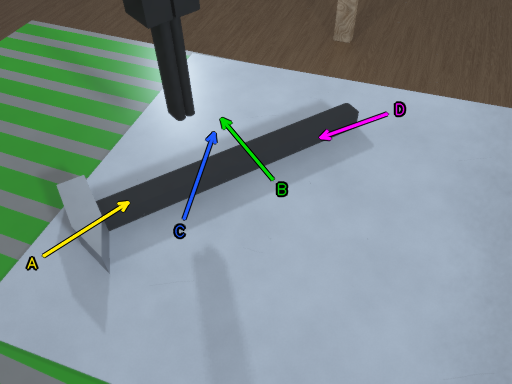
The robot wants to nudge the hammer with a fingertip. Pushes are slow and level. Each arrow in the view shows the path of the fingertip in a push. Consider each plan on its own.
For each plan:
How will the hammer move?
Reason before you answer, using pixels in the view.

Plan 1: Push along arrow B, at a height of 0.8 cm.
Center of mass: [113, 207]
Path: [272, 179] to [222, 119]
Looking along the push, its line passes 11.9 cm right of the center of mass.
Pushing on the right turns it counterclockwise.
Answer: It slides, and turns counterclockwise by about 30° (seen from above).

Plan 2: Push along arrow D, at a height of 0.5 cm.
Center of mass: [113, 207]
Path: [386, 114] to [320, 137]
The line of the push goes through the center of mass.
That leaves almost no lever to turn it.
Answer: It slides along with almost no turn.
